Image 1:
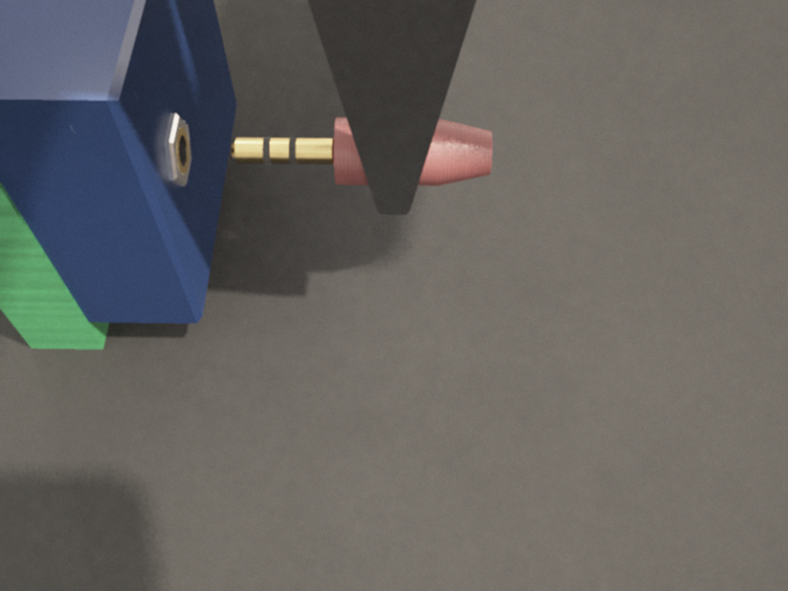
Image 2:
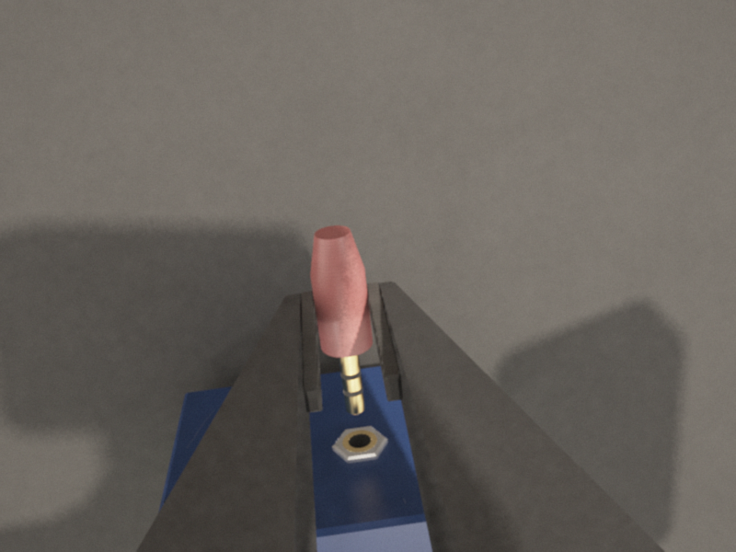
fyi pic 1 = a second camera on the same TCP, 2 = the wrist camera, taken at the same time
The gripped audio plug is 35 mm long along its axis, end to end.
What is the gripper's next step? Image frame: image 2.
It's lined up and straight, so guide it straight in.
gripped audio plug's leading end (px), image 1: [233, 150]
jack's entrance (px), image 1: [182, 150]
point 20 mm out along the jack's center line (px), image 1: [329, 152]
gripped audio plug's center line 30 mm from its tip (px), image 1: [454, 152]
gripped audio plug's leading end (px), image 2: [355, 410]
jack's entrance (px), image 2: [359, 441]
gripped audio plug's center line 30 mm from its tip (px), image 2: [335, 259]
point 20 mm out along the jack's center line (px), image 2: [347, 347]
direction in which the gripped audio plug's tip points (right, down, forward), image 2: [0.10, 0.90, 0.43]
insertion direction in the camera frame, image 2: [0.10, 0.90, 0.43]
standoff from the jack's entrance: 7 mm
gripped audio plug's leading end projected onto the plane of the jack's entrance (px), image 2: [359, 441]
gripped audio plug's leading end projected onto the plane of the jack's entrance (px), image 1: [182, 149]
